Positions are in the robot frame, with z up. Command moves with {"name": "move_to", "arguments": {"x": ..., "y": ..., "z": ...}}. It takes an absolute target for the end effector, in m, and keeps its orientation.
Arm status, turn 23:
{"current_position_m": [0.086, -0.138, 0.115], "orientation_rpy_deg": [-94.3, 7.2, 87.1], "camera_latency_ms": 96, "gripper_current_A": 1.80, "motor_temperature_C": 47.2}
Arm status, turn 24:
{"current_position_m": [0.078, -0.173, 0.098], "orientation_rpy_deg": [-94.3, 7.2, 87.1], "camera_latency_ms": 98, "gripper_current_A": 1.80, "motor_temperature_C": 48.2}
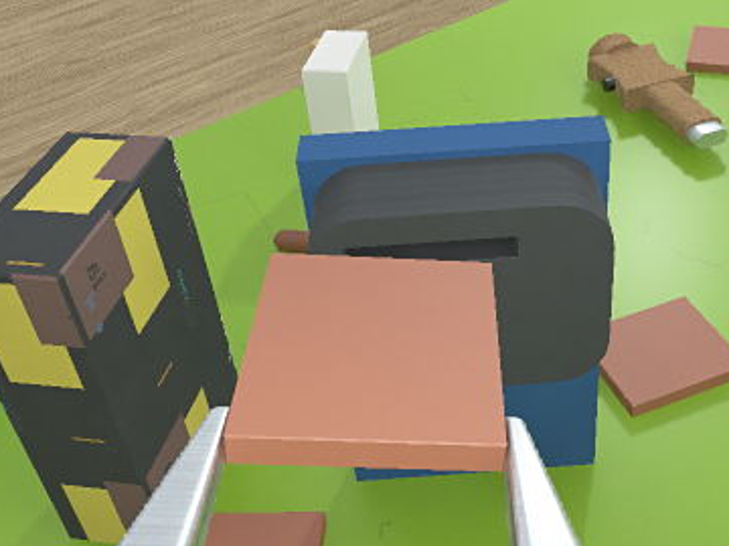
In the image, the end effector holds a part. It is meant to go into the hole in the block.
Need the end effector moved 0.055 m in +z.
{"name": "move_to", "arguments": {"x": 0.078, "y": -0.173, "z": 0.153}}
